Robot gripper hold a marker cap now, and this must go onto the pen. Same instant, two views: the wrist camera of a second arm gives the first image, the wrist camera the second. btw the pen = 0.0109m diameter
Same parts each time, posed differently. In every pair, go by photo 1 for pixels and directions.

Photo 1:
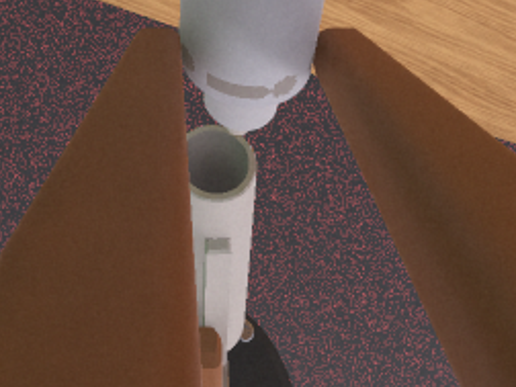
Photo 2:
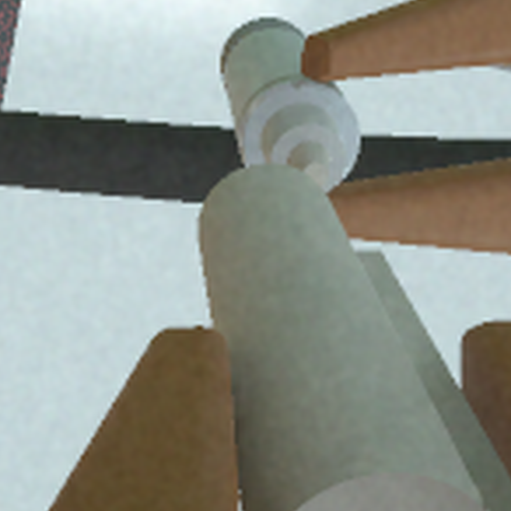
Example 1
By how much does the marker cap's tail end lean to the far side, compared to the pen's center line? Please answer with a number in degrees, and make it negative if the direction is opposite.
-2
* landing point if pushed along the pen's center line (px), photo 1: (220, 77)

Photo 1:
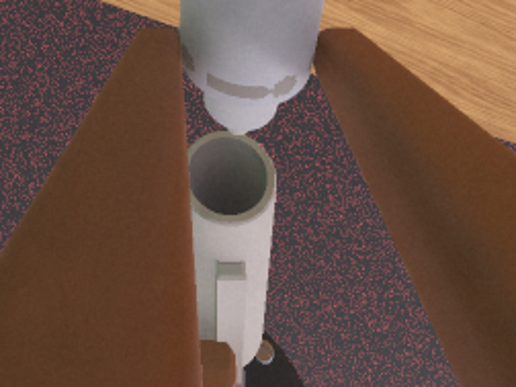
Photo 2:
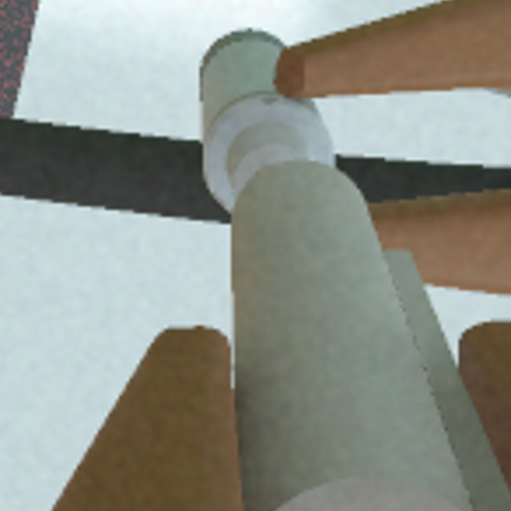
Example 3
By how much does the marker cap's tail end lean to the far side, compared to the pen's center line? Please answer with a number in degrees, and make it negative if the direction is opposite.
2
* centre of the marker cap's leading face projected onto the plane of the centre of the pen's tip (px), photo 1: (231, 133)
